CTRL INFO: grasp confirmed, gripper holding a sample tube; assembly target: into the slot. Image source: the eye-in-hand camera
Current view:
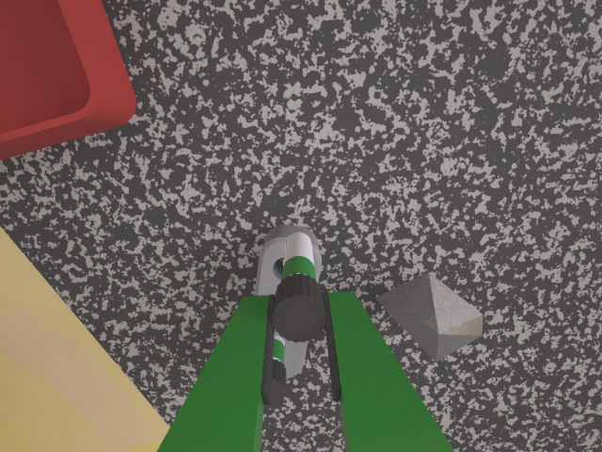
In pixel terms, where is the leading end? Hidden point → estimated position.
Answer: (298, 243)
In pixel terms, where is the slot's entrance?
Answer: (285, 269)
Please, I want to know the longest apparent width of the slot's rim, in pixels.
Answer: 25 px
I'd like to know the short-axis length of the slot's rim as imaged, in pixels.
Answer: 23 px
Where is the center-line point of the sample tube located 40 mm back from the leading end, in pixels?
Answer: (298, 300)
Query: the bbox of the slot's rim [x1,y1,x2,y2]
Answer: [272, 257, 297, 280]
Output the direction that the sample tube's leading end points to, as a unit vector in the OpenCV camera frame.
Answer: [-0.01, -0.28, 0.96]
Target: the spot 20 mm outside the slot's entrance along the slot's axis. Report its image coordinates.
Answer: (283, 290)
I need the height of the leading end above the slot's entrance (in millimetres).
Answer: 8 mm
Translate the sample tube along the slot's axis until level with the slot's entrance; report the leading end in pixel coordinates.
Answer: (298, 237)
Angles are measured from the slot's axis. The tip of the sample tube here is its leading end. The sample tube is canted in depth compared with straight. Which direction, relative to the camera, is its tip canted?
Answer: Toward the camera
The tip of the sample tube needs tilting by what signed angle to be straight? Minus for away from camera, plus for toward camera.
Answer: -3.5°
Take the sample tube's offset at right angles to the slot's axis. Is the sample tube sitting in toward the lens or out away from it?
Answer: in
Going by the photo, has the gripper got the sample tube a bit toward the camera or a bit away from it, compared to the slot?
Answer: A bit toward the camera, 13 mm.
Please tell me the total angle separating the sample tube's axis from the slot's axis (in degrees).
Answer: 3.5°
